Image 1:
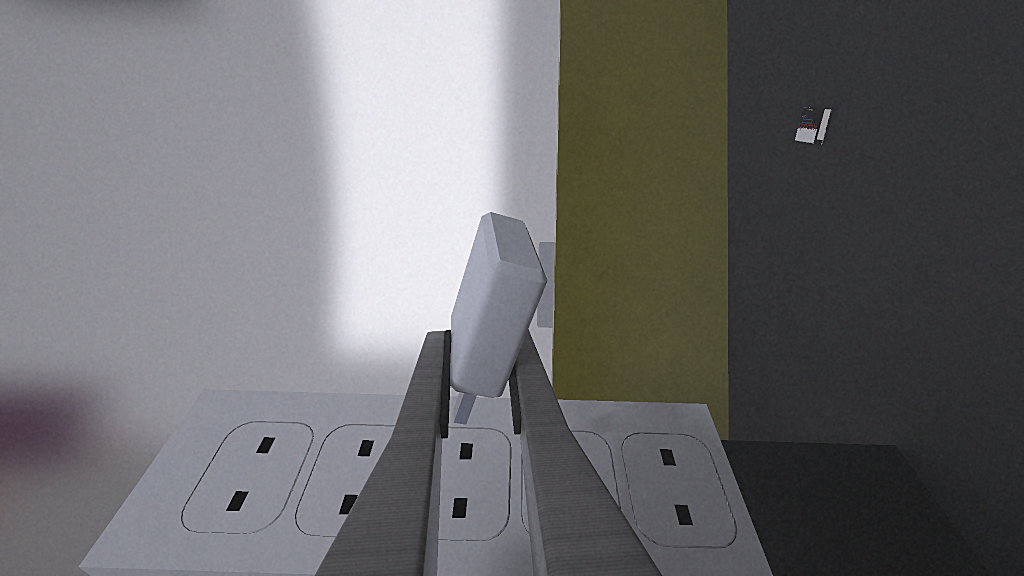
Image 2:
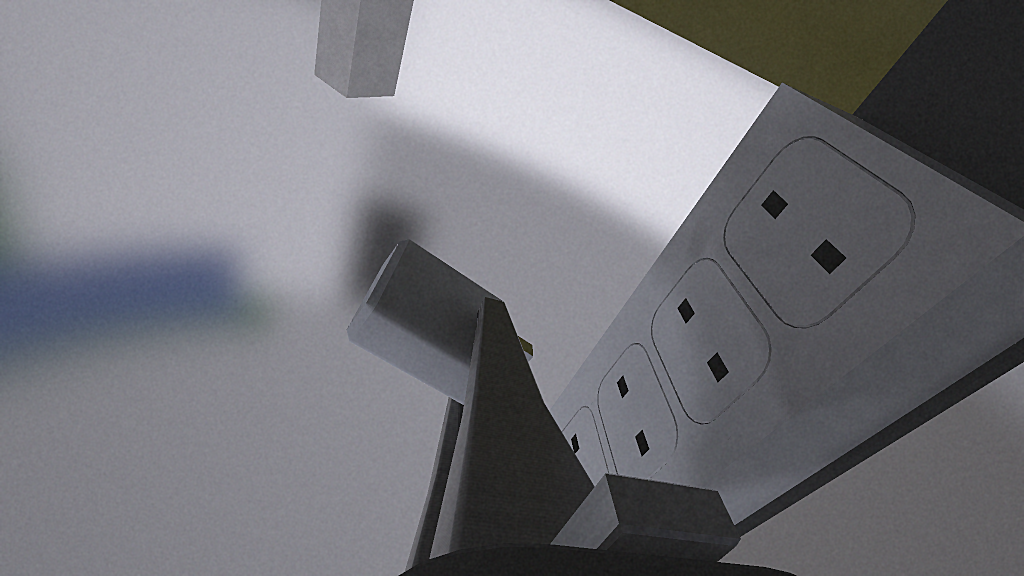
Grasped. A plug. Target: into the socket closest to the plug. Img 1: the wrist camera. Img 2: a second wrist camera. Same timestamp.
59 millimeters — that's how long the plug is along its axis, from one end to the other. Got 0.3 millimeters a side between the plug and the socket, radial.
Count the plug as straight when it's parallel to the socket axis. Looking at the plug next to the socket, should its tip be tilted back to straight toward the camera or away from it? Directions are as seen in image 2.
Its tip should be tilted back toward the camera.
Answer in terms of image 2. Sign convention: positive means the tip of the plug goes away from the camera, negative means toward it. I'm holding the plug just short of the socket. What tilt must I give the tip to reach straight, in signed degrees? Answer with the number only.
-6
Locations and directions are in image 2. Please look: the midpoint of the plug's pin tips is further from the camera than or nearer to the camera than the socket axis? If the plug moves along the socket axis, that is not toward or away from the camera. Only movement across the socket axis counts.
further
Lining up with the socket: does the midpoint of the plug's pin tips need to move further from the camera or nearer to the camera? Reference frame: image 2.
nearer
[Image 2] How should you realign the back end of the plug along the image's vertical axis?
Tilt it down
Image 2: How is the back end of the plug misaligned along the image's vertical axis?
Tilted up
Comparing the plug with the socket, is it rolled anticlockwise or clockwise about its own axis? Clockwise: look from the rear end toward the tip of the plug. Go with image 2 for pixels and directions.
anticlockwise
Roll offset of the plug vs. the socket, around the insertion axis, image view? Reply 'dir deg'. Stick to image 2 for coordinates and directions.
ccw 6
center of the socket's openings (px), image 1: [463, 478]
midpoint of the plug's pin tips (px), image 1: [459, 394]
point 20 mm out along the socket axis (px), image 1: [460, 446]
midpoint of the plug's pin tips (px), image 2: [530, 375]
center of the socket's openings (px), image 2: [631, 413]
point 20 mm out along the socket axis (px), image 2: [579, 405]
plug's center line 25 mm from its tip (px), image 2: [469, 338]
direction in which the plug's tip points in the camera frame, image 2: [0.79, 0.53, 0.30]
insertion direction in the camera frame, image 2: [0.93, 0.20, 0.31]
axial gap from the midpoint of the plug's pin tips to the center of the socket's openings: 35.6 mm
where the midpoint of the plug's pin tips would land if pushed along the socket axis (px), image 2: [622, 390]
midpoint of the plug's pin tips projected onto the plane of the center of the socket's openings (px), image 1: [464, 453]
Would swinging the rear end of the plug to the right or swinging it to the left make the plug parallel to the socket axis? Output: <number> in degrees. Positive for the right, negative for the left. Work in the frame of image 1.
-19
